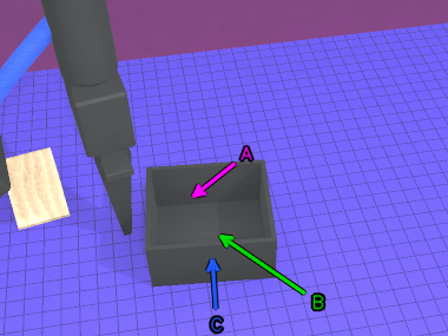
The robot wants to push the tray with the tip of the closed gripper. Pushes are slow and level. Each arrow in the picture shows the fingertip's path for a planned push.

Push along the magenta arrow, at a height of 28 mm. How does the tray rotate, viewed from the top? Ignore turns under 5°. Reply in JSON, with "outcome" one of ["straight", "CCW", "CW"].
{"outcome": "CCW"}
